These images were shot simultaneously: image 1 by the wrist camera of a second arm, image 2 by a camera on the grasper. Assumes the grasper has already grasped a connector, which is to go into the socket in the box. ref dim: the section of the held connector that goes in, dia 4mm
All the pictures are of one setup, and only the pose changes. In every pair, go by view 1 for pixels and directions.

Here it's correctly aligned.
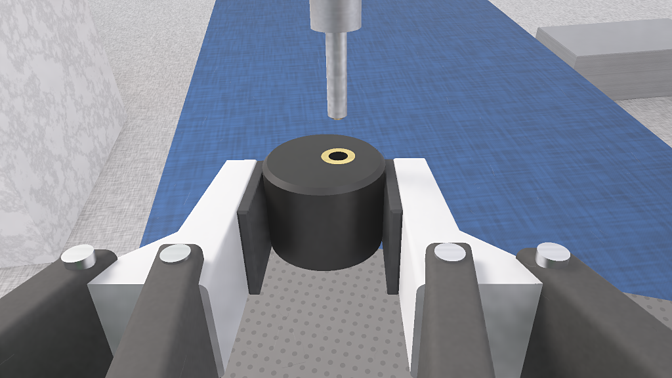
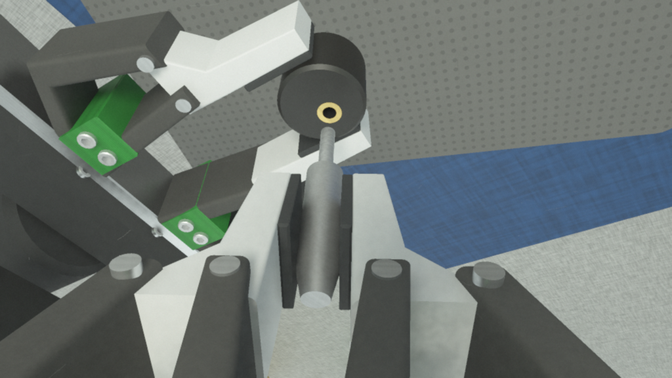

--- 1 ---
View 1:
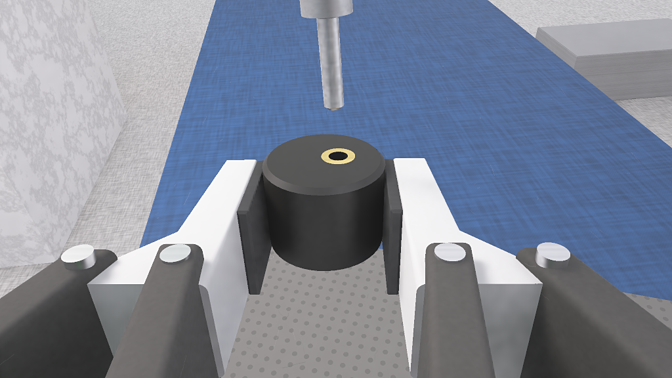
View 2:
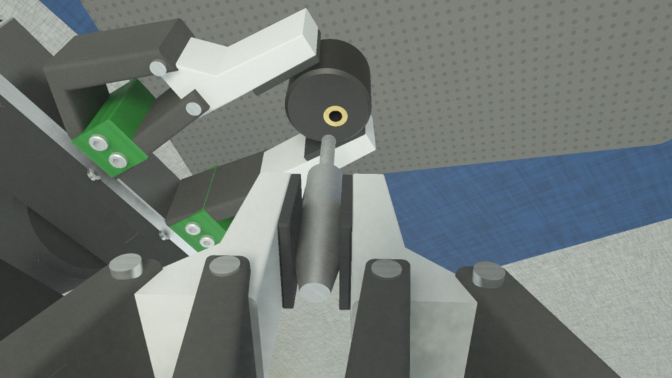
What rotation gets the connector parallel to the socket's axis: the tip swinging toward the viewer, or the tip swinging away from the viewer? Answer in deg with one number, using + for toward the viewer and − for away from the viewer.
-2

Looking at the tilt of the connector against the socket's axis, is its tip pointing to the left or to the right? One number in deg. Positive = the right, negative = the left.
+3

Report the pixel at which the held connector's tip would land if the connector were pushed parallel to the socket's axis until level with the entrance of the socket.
(335, 159)

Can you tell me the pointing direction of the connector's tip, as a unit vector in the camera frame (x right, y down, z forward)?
[0.07, 0.86, 0.50]
